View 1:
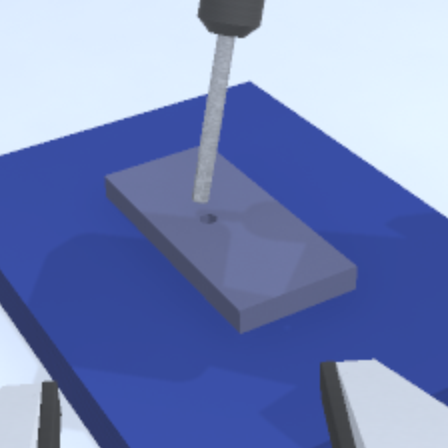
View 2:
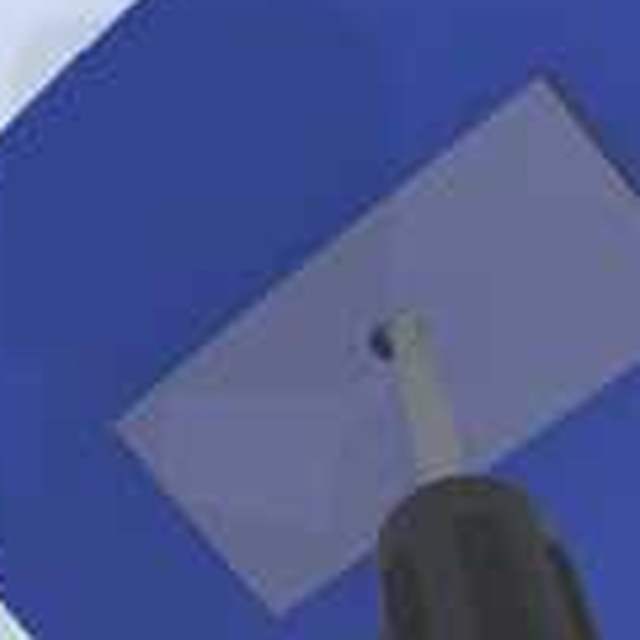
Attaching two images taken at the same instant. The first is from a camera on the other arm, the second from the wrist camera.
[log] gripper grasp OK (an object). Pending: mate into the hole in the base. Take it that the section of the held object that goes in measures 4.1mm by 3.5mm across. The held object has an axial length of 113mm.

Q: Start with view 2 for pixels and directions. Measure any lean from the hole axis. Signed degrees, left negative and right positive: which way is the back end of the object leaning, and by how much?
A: +19.5°
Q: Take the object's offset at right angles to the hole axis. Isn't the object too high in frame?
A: Yes
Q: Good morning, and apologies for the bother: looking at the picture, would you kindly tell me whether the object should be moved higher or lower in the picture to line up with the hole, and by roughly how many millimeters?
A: Lower, by 2.3 mm
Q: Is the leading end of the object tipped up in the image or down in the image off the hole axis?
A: Up
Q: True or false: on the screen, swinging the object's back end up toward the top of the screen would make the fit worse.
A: False
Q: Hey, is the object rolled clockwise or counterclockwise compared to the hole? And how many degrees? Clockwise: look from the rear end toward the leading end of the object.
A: Can't tell exactly from this view: probably between 8.0° clockwise and 22.0° counterclockwise. I'd look again from closer, or from another side.
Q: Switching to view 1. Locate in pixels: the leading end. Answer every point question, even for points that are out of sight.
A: (199, 201)
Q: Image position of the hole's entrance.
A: (208, 218)
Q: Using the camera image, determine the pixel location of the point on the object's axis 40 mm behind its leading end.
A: (227, 29)
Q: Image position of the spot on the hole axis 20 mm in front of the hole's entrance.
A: (205, 142)
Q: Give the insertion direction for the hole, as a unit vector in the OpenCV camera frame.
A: [0.07, 0.89, 0.44]
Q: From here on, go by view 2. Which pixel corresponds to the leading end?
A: (408, 328)
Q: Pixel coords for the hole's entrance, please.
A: (388, 341)
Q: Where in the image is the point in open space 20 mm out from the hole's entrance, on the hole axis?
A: (333, 405)
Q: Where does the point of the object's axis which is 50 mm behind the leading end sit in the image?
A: (478, 609)
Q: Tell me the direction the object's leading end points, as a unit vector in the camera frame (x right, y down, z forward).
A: [-0.21, -0.48, 0.85]
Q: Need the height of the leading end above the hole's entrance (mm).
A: 2.7 mm
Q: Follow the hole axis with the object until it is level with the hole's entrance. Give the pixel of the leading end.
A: (414, 320)
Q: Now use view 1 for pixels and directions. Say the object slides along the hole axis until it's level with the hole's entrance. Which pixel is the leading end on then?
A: (200, 211)
